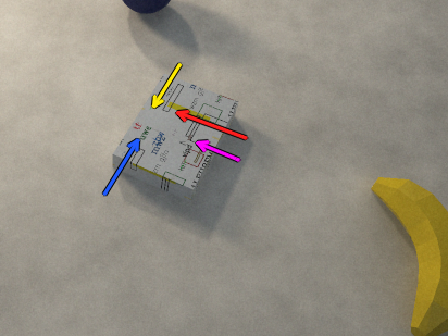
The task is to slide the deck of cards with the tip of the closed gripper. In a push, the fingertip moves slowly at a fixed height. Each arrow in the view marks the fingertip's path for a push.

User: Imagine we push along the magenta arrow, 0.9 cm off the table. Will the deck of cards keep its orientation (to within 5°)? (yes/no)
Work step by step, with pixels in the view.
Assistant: The push goes from [238, 159] to [197, 142].
In the view, it goes mostly left.
The center of mass is at [176, 134].
The push's line passes through the center of mass.
Pushing left, through the center of mass, slides it with almost no turn.
Answer: yes
